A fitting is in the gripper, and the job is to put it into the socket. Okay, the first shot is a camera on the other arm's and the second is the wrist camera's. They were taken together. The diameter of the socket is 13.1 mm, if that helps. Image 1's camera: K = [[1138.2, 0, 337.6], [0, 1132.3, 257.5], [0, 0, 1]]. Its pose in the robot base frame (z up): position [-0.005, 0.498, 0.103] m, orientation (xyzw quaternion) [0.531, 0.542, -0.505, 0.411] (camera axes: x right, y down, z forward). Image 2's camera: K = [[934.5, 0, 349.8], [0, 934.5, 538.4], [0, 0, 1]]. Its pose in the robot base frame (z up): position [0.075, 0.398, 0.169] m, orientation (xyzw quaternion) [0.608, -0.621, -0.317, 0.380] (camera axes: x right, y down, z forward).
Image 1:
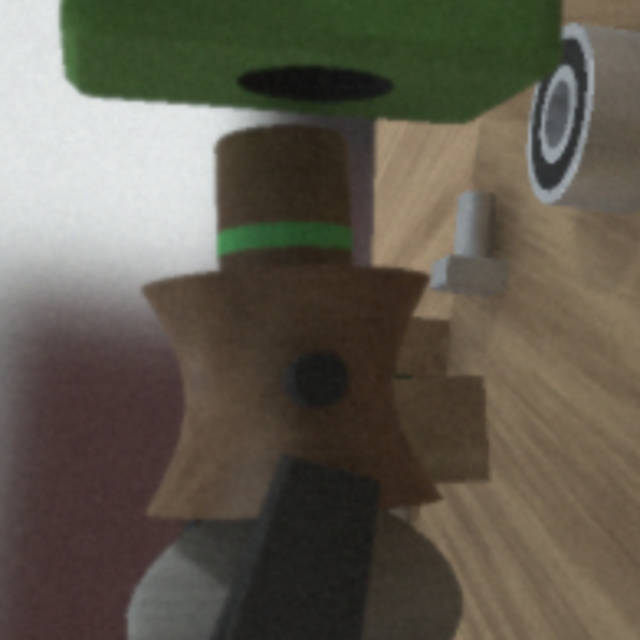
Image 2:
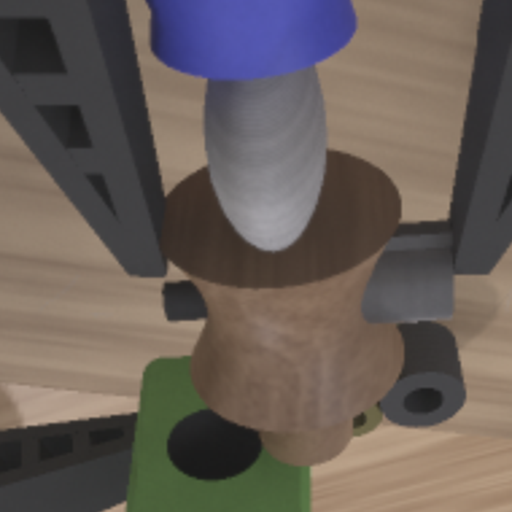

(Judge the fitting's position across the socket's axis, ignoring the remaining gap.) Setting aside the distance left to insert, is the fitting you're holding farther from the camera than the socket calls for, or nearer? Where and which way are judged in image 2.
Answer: Nearer

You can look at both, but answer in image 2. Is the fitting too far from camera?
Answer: No

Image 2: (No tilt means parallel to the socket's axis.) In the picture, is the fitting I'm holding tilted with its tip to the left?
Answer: No

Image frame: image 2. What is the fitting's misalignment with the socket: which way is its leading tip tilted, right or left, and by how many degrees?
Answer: Right, 4 degrees

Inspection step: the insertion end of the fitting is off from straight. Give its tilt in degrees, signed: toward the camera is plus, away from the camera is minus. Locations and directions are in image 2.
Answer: 4°

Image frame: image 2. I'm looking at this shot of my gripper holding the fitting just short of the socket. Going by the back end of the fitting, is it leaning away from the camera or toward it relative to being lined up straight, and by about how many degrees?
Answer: Away from the camera, 4°
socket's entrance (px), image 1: (315, 85)
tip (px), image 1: (280, 141)
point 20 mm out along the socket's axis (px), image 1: (307, 326)
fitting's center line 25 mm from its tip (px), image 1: (291, 410)
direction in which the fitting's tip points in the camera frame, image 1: [-0.05, -0.99, 0.14]
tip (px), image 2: (307, 433)
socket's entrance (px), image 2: (215, 443)
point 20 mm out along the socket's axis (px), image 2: (198, 332)
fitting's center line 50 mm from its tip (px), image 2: (256, 49)
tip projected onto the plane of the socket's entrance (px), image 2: (307, 446)
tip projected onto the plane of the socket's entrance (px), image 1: (281, 114)
